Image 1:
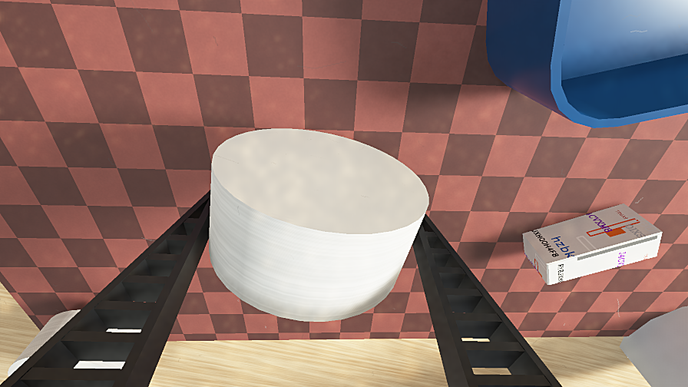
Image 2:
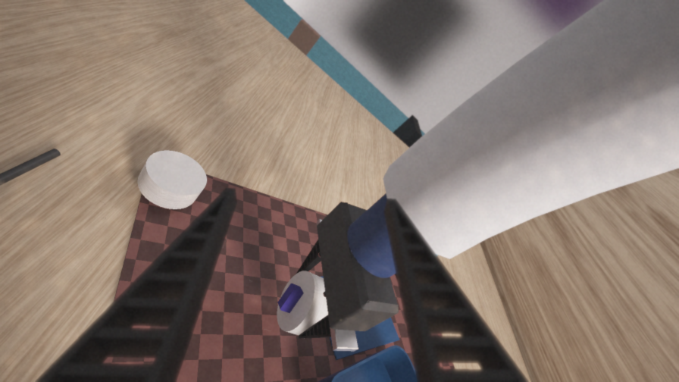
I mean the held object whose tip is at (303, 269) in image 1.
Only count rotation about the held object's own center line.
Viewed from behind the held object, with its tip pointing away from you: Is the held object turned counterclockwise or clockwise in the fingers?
Clockwise
